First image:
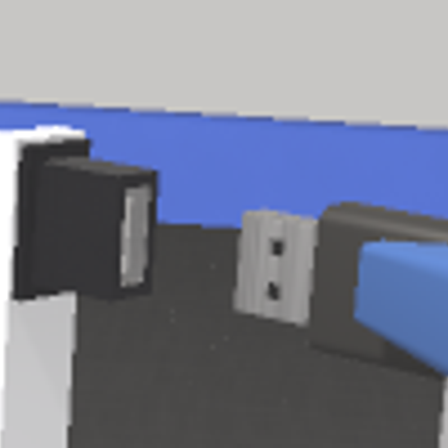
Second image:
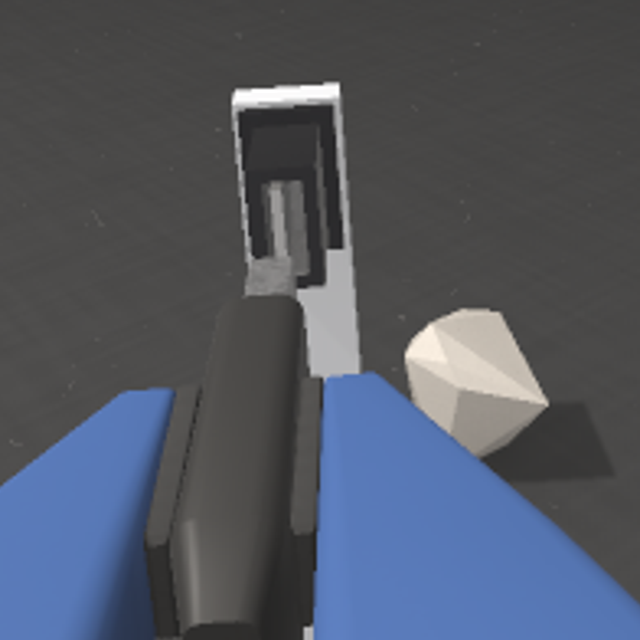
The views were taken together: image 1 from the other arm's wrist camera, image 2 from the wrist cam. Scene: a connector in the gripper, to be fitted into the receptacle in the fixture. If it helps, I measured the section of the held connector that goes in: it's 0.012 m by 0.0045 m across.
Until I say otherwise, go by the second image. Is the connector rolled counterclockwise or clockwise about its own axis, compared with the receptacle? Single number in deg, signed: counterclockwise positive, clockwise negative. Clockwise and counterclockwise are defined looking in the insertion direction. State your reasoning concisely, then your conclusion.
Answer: Across its leading end, its midline runs from (255, 309) to (298, 307)
Matched to the receptacle, that would run from (255, 309) to (298, 307)
So it's rolled about 0°
So: 0
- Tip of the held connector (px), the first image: (248, 259)
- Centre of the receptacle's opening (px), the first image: (135, 236)
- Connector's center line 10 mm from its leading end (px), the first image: (316, 273)
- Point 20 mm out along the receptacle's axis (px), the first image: (264, 262)
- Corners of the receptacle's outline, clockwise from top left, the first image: (126, 189), (150, 185), (143, 282), (120, 286)
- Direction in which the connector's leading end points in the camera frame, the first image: [-0.74, -0.26, 0.62]
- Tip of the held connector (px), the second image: (276, 308)
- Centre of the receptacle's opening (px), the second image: (285, 229)
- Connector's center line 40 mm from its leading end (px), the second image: (239, 600)
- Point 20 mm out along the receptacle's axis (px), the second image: (275, 319)
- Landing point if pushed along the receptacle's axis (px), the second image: (285, 230)
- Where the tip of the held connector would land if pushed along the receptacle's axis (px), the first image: (135, 236)
